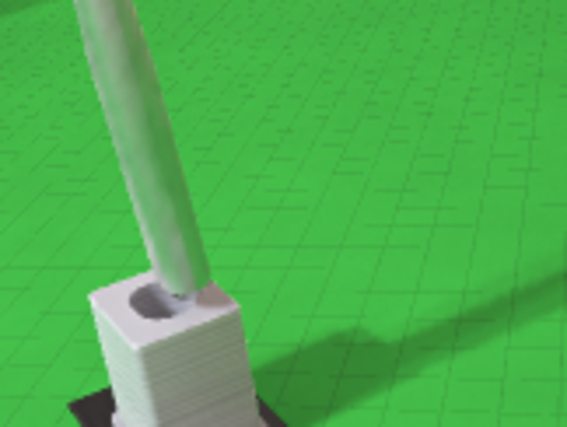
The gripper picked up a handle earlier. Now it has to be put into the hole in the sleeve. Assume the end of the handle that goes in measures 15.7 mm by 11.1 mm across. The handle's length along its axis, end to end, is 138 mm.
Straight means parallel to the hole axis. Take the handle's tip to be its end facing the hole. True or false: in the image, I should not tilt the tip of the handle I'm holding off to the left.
False

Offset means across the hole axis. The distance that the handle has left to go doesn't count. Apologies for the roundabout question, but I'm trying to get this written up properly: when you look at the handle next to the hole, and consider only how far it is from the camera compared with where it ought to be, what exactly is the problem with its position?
It's too close to the camera

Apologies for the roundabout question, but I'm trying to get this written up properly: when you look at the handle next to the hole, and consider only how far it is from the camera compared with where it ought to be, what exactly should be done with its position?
Move it farther from the camera

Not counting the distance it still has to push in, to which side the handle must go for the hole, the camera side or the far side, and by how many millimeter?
To the far side, 4.7 mm.

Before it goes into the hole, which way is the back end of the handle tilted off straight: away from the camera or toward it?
The back end is tilted 7° toward the camera.

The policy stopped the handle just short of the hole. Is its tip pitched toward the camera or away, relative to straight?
Its tip is pitched away from the camera.

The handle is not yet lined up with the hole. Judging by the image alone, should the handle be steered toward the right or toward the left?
Toward the left

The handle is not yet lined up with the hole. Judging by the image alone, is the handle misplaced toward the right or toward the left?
Toward the right

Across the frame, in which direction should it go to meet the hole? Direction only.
left
